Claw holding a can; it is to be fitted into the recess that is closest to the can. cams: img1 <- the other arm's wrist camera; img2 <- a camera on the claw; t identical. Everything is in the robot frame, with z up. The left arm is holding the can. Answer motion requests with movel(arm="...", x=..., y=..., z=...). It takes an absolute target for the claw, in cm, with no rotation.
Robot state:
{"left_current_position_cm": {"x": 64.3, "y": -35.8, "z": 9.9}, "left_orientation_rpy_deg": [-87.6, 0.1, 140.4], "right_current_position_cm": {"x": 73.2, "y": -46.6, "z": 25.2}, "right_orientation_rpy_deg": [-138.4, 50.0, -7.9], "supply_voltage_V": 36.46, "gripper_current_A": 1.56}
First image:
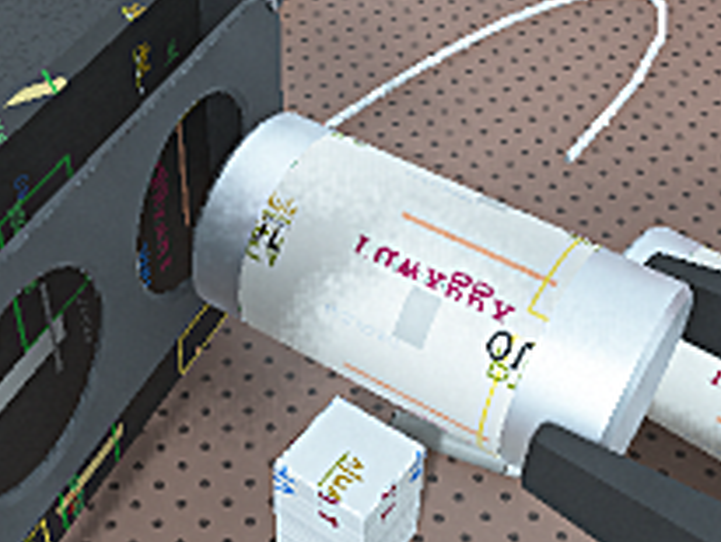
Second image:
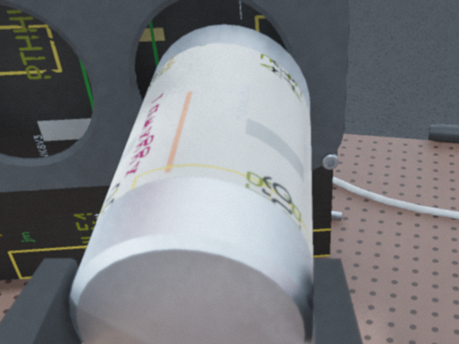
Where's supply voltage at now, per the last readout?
36.46 V
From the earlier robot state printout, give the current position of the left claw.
{"x": 64.3, "y": -35.8, "z": 9.9}
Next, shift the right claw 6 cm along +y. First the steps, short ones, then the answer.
Now at {"x": 73.2, "y": -46.6, "z": 25.2}
Move by {"x": 0.0, "y": 6.0, "z": 0.0}
x: 73.2 + 0.0 = 73.2
y: -46.6 + 6.0 = -40.6
z: 25.2 + 0.0 = 25.2
Answer: movel(arm="right", x=73.2, y=-40.6, z=25.2)
